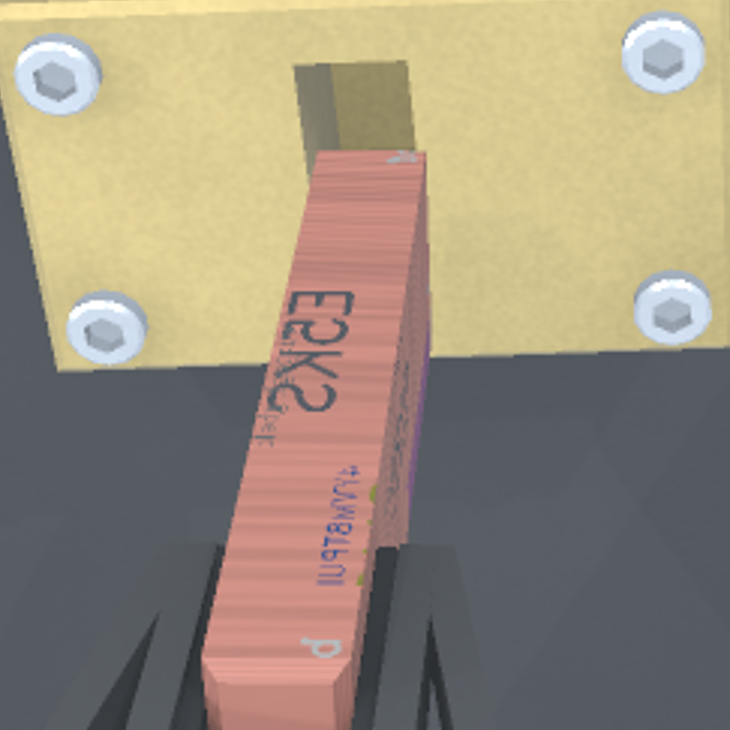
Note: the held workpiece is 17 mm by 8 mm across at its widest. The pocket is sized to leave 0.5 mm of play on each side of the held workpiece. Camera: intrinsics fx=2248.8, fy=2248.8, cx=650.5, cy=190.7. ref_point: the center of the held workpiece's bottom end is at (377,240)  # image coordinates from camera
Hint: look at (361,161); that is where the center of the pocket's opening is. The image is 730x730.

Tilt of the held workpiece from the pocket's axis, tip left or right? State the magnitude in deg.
0.0 deg
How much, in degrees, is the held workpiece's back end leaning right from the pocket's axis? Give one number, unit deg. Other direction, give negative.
0.0
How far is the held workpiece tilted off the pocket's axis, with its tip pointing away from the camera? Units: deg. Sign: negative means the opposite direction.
0.0
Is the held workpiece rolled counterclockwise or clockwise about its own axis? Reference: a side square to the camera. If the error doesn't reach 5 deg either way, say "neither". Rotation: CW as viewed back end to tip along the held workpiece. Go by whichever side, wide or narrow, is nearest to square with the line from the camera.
Counterclockwise
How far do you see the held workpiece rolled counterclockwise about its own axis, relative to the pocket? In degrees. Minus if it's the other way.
-3.4
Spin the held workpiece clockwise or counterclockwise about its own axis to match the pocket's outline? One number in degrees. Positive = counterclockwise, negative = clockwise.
+3.4
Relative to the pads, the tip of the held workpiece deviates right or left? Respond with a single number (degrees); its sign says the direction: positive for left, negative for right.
0.0
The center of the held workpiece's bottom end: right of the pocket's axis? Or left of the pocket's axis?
Right
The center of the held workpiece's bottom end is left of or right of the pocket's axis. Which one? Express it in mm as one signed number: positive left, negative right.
-2
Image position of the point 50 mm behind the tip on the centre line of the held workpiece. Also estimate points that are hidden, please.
(297,705)
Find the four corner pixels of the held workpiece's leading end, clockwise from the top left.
(332,154), (414,155), (420,323), (342,322)
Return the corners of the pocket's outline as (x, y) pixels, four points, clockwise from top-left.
(292,64), (407,60), (426,253), (318,257)
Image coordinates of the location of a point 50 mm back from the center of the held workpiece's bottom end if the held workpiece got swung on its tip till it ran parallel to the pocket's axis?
(297,705)
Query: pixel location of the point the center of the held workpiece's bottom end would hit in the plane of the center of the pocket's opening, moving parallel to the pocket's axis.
(391,160)
